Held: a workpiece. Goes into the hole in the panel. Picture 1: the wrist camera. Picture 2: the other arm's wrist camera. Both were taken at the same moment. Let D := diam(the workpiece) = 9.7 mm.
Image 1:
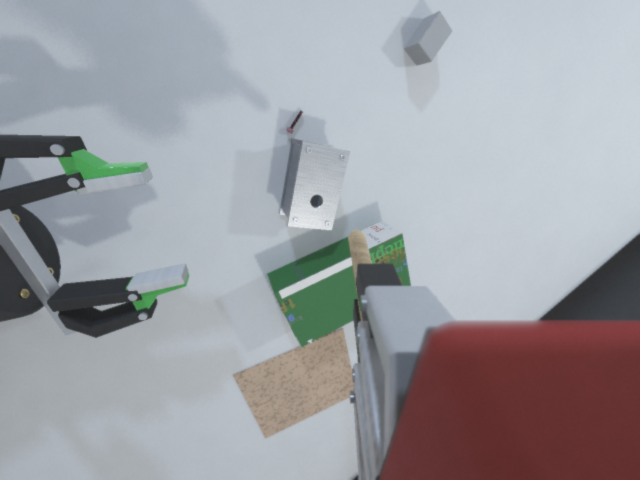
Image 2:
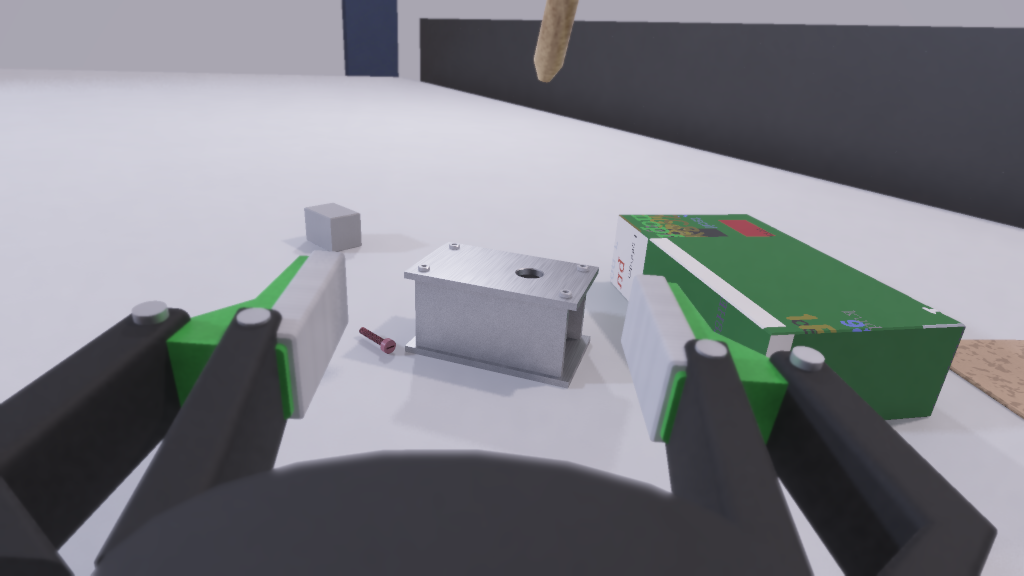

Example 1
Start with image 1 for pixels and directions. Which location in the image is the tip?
(355, 232)
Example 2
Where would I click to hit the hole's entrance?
(316, 201)
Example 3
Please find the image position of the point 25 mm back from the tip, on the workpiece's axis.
(360, 258)
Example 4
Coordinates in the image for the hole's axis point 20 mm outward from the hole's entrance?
(325, 208)
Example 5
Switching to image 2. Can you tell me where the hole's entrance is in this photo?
(529, 273)
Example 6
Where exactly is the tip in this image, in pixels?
(544, 79)
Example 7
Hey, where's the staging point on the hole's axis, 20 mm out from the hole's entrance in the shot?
(533, 222)
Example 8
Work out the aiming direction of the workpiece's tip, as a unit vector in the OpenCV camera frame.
[-0.18, 0.71, 0.68]
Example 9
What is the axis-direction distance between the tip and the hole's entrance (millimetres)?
69.6 mm
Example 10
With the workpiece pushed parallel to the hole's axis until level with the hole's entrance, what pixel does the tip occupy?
(530, 273)
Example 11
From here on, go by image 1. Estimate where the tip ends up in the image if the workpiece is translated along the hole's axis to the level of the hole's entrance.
(316, 201)
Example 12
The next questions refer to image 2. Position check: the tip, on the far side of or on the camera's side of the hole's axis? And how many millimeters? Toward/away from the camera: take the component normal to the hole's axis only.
0.0 mm
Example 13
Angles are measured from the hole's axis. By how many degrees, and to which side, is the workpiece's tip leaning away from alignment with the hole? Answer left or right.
8.7 degrees, left
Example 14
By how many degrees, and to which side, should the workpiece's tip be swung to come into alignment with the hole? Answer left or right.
8.7 degrees, right
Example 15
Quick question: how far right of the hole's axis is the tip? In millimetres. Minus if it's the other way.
0.1
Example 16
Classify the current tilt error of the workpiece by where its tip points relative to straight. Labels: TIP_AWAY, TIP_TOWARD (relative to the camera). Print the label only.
TIP_AWAY
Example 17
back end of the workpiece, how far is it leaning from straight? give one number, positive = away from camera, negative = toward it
-20.1°
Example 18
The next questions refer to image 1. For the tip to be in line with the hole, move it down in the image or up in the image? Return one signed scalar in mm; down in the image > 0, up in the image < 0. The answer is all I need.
-0.1
